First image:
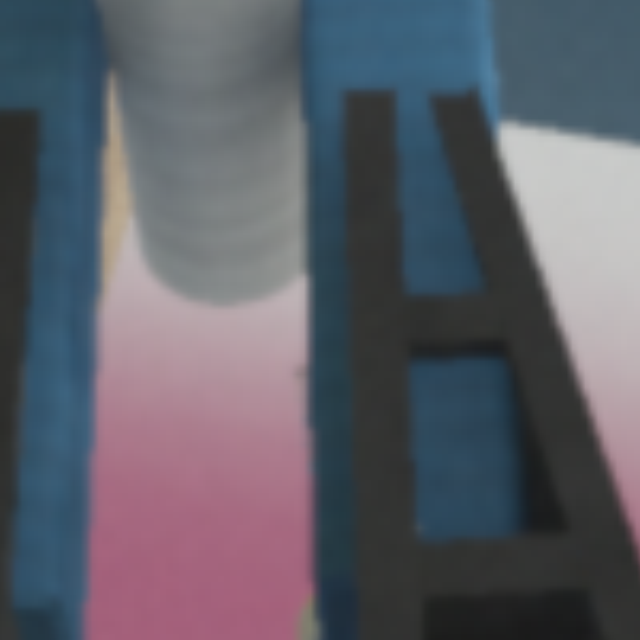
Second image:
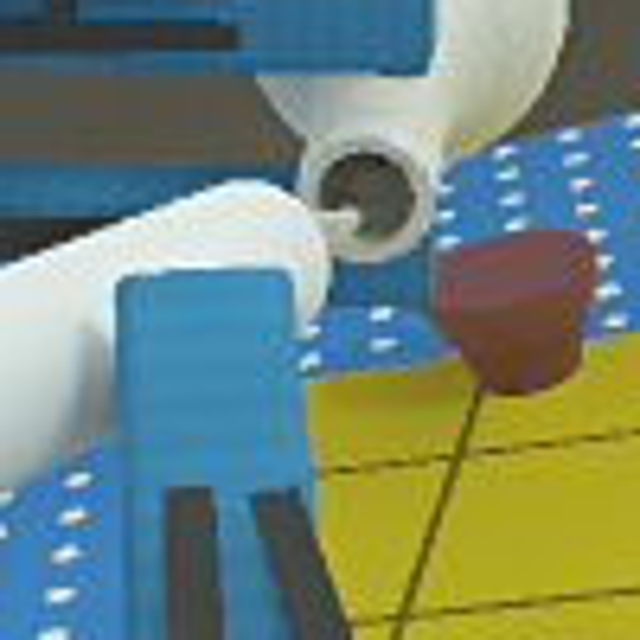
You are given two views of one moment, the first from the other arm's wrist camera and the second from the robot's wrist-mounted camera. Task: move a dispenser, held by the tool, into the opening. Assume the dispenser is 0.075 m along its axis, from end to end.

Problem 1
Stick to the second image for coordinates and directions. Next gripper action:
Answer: Tilt the dispenser's back end 16.5° to the right and 7.0° away from the viewer, pivoting on its leading end. Shift the dispenser 1 mm to the right and 3 mm away from the viewer. Then slide it straight in.
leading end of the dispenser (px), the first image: (305, 371)
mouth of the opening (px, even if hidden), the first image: (231, 231)
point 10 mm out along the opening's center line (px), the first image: (244, 337)
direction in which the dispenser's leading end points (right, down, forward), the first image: [-0.22, -0.86, -0.45]
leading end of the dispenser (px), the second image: (352, 218)
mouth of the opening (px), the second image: (365, 199)
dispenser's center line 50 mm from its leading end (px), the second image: (47, 357)
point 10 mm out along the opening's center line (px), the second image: (356, 245)
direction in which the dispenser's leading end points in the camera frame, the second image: [0.35, -0.08, 0.93]
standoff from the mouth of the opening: 14 mm
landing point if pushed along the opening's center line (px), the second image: (364, 156)
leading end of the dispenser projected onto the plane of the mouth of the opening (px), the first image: (291, 228)
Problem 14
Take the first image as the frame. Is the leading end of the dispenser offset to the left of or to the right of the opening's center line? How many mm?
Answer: right, 3 mm
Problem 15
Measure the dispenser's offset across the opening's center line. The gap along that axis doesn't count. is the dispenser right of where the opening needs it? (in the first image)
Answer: yes
